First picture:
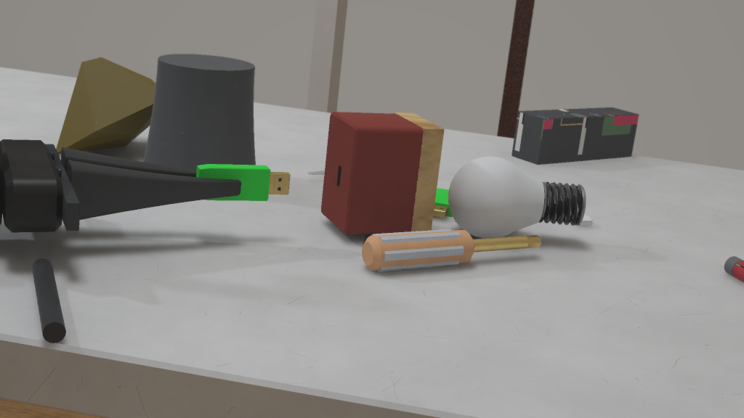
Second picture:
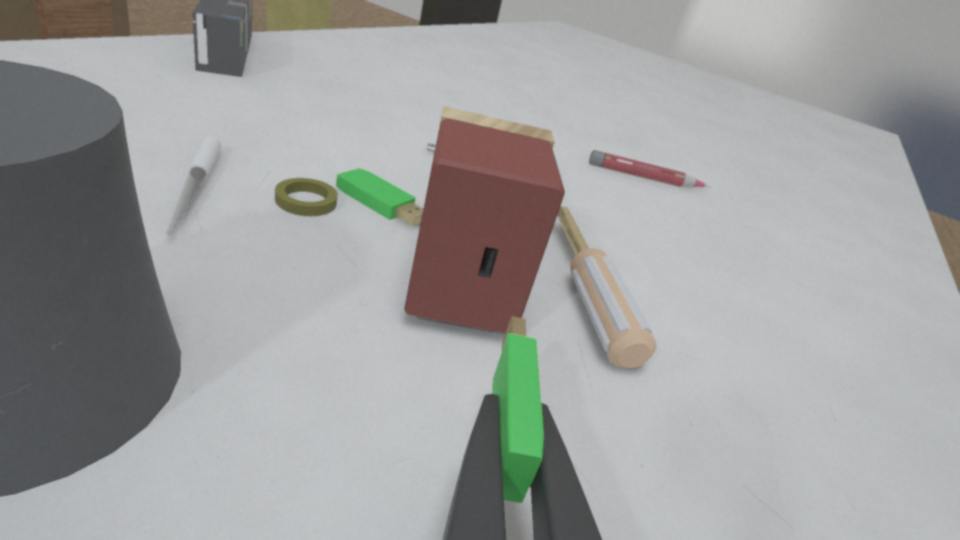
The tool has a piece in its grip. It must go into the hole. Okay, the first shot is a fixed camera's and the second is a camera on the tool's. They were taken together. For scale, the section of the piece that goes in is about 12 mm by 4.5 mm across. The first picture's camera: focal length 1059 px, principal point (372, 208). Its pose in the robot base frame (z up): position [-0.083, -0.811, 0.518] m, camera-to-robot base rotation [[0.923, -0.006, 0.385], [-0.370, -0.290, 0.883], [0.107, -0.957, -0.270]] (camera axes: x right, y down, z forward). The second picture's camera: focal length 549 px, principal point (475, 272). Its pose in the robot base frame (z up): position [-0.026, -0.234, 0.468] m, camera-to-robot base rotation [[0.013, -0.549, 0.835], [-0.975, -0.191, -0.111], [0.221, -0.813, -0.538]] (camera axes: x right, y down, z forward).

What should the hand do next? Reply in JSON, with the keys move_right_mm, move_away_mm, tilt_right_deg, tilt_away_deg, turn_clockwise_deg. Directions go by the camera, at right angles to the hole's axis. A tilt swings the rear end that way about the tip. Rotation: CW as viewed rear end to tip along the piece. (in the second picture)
{"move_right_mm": -7.3, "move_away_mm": -4.3, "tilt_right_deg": 2, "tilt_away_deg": 1, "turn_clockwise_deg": 0}
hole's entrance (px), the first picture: (339, 176)
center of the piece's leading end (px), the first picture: (288, 183)
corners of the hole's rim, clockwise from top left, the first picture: (338, 164), (341, 167), (339, 187), (336, 185)
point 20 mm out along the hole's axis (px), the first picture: (306, 176)
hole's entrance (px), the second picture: (487, 262)
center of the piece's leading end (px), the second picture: (513, 332)
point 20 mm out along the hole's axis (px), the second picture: (488, 296)
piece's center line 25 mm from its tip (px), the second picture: (514, 392)
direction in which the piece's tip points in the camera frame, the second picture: [0.05, -0.54, 0.84]
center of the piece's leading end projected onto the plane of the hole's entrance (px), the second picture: (509, 272)
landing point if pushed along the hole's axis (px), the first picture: (343, 183)
